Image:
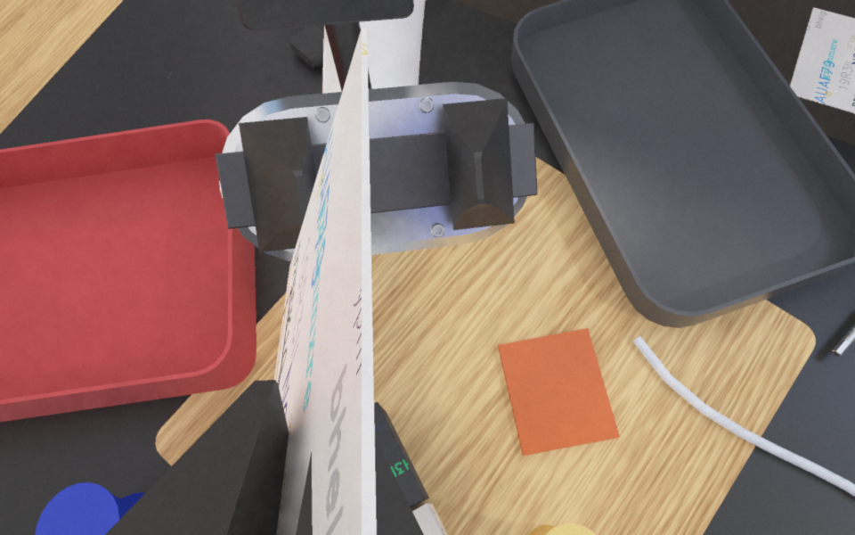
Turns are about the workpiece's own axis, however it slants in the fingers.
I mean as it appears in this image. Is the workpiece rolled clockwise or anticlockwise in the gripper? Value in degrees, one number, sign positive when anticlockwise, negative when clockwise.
-21
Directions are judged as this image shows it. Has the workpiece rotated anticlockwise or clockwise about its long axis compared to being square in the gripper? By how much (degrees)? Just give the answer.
21° clockwise
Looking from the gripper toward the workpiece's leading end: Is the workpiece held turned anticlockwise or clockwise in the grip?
Clockwise
